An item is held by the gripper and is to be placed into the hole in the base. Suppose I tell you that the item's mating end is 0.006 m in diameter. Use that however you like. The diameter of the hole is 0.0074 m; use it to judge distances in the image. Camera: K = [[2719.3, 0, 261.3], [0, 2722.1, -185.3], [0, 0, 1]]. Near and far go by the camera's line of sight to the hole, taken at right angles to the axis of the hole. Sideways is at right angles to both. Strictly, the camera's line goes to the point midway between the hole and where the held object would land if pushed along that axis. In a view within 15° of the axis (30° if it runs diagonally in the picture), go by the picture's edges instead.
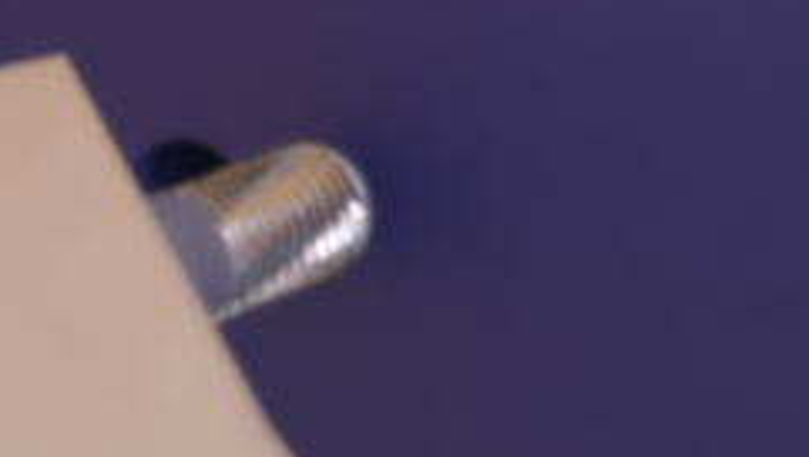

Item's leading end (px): [317, 207]
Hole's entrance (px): [188, 215]
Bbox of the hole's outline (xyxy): [125, 138, 253, 291]
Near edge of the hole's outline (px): [247, 191]
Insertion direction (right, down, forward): [0.54, -0.10, 0.83]
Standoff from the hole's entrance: 1.9 mm
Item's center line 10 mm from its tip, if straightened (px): [192, 259]
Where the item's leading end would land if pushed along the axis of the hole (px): [339, 198]
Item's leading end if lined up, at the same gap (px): [166, 223]
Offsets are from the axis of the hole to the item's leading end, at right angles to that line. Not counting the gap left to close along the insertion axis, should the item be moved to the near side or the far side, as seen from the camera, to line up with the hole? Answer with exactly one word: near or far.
far
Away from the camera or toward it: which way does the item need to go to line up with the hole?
away
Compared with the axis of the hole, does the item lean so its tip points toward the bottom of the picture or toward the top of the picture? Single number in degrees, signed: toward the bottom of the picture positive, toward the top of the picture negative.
+1
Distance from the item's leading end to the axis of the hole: 8.6 mm
